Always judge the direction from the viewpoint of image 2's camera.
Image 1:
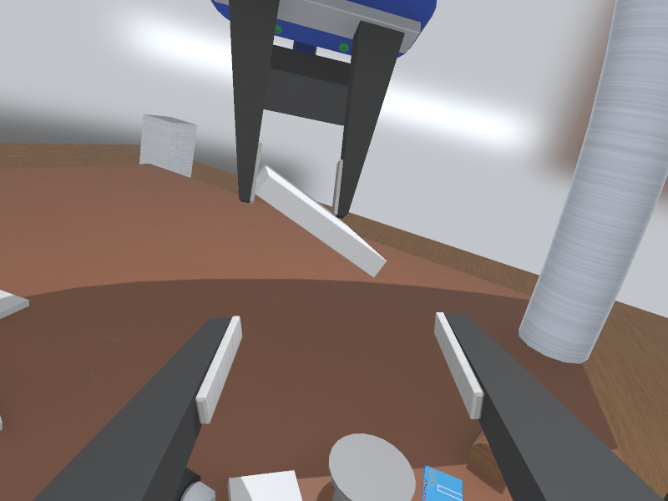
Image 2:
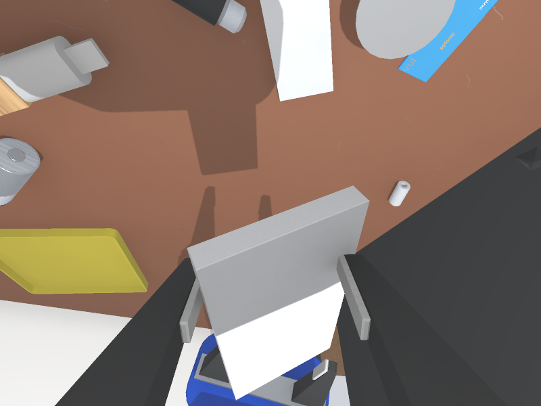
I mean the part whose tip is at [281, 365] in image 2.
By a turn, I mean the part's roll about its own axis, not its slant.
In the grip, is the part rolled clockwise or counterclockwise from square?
Counterclockwise
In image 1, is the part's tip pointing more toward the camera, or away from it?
Toward
